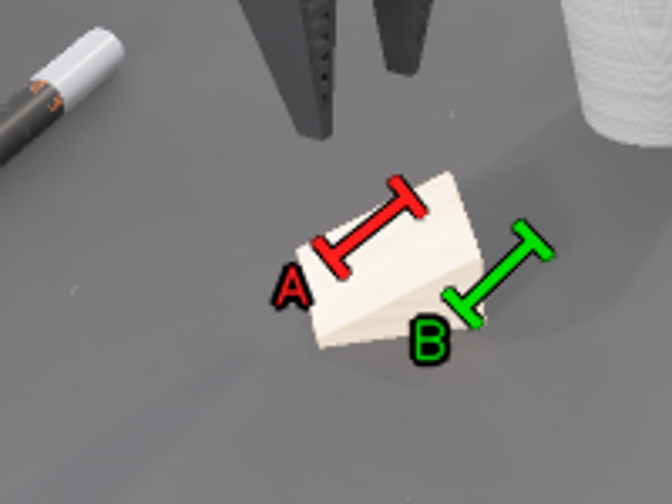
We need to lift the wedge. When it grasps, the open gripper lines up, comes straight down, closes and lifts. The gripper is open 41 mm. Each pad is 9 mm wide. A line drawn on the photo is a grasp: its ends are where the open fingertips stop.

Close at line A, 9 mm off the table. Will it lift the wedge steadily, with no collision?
No.
